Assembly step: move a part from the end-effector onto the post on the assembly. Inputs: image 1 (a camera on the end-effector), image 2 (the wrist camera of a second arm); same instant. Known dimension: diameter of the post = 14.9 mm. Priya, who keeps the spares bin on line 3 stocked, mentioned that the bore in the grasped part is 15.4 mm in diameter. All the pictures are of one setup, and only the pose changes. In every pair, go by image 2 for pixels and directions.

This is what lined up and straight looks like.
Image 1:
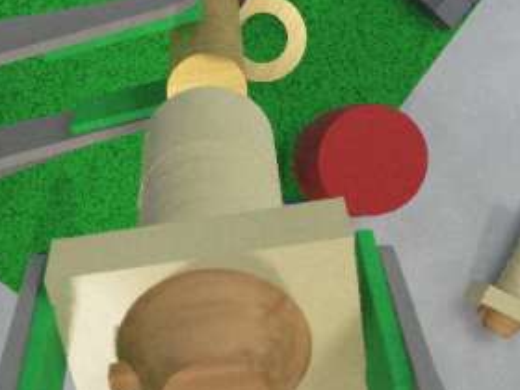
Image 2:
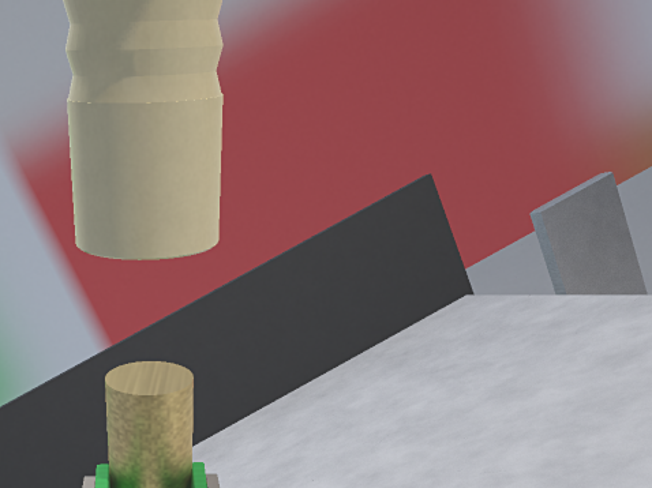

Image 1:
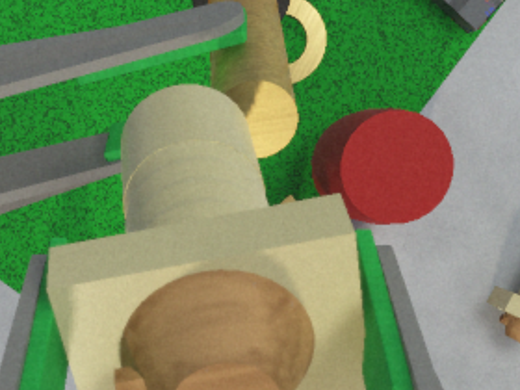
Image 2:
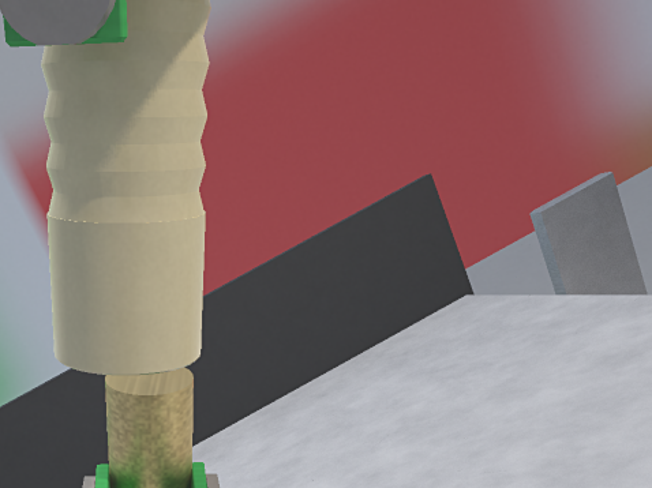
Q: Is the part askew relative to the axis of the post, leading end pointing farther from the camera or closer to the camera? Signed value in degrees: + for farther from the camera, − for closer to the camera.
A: -4

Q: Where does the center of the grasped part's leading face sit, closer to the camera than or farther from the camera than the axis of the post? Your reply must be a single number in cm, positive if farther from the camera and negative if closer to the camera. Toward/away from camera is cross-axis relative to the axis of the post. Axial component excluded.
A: -1.16

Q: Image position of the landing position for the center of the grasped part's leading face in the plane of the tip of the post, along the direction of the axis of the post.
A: [129, 406]
